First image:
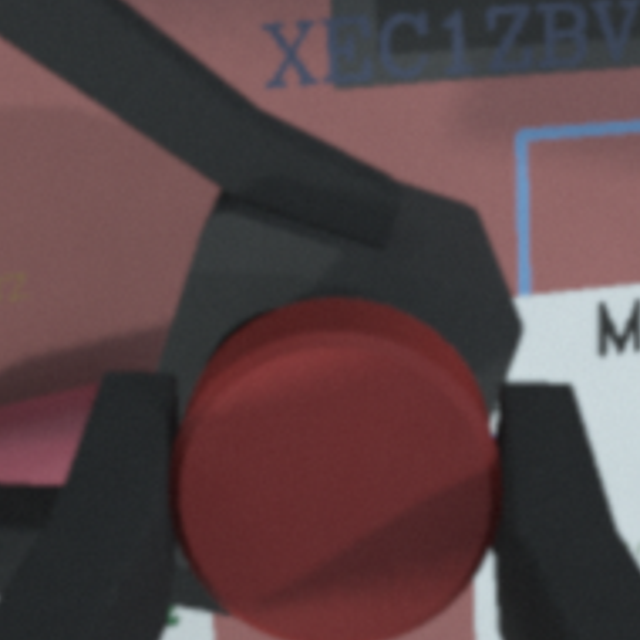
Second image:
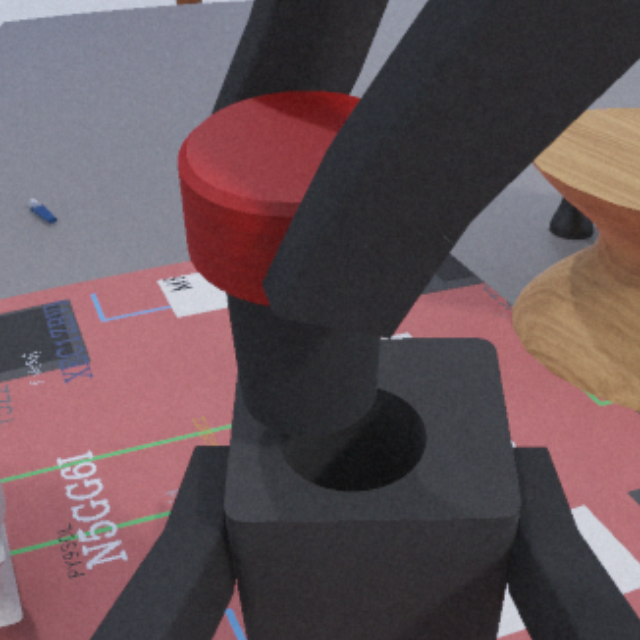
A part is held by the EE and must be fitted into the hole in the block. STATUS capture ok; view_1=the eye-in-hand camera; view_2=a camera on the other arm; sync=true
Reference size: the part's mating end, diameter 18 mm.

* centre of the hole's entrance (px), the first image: (294, 400)
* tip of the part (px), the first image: (340, 375)
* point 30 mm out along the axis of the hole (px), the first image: (282, 504)
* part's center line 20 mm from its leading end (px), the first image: (337, 440)
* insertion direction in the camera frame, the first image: [-0.05, -0.27, 0.96]
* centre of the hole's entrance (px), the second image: (352, 435)
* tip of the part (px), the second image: (309, 387)
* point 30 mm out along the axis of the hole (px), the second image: (351, 239)
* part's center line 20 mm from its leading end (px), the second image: (303, 256)
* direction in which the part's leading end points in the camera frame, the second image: [-0.05, 0.68, 0.73]
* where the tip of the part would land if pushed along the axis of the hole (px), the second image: (311, 419)
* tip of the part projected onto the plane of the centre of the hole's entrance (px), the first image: (340, 359)

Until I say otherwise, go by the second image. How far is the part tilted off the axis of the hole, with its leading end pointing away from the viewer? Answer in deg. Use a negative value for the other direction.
0

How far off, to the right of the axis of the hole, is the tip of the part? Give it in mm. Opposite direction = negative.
-5.2

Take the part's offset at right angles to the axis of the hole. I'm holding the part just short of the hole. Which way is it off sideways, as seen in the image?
Left.

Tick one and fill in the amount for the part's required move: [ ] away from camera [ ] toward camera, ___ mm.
Toward camera, 3.1 mm

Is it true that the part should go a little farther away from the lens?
No
